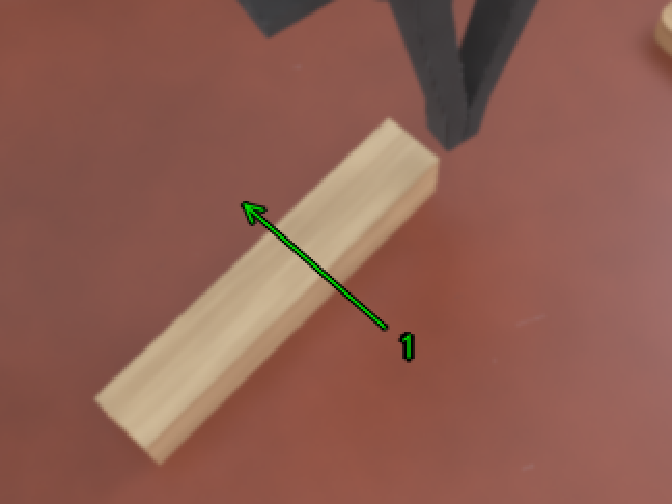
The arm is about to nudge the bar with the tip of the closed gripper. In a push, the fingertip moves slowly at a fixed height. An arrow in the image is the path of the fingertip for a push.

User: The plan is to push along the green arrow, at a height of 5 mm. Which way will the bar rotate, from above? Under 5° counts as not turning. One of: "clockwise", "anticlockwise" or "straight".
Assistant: anticlockwise
